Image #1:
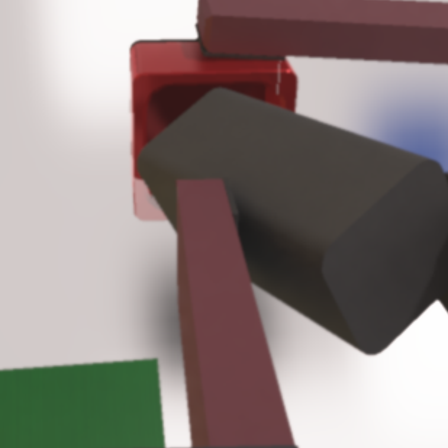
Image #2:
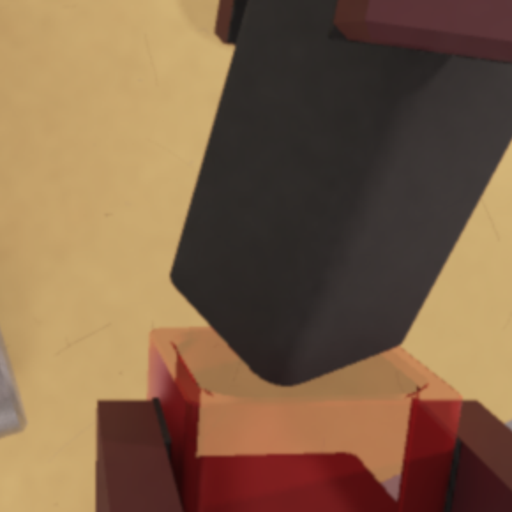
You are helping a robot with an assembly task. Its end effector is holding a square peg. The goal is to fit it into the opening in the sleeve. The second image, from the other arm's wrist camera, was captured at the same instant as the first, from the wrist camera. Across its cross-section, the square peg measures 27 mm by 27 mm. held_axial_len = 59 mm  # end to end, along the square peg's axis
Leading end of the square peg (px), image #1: (204, 166)
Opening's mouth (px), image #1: (213, 149)
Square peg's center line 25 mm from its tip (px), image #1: (273, 199)
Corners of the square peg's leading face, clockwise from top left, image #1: (129, 158), (224, 79), (271, 172), (185, 248)
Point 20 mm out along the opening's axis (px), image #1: (223, 188)
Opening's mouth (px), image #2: (291, 359)
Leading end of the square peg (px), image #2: (287, 303)
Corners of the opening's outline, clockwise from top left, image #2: (170, 332), (359, 329), (435, 391), (210, 396)
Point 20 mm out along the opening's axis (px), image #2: (305, 216)
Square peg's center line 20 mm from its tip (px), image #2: (335, 185)
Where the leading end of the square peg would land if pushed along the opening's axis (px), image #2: (282, 353)
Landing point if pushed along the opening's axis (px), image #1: (201, 152)

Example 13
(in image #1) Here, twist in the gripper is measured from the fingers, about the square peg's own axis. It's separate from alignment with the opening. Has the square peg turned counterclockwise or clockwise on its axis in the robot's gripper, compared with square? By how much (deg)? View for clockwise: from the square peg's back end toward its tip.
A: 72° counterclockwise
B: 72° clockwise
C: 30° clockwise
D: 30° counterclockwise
D

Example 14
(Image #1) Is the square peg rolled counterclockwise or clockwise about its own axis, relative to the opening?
Counterclockwise

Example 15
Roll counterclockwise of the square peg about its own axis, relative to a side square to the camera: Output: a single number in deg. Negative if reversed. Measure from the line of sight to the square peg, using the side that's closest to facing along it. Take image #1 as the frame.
-29

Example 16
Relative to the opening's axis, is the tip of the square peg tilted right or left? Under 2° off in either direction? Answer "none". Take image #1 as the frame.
Left

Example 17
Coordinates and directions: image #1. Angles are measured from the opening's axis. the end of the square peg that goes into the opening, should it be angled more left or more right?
right

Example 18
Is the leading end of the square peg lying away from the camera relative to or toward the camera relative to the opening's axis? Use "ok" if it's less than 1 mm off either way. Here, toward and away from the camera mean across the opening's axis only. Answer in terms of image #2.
Away
